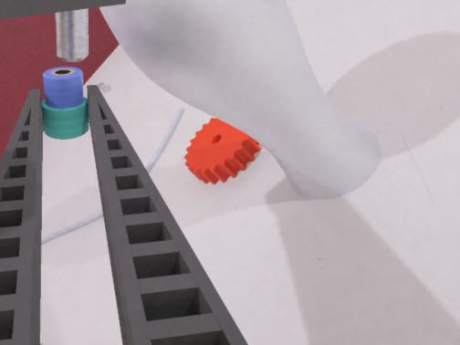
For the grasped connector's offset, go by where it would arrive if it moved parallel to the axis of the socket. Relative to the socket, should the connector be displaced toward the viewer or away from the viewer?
Away from the viewer

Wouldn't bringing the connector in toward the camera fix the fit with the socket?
No

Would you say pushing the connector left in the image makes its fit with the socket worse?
No

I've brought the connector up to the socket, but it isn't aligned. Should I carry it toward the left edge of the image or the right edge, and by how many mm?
The left edge, 2.6 mm

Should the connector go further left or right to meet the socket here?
left
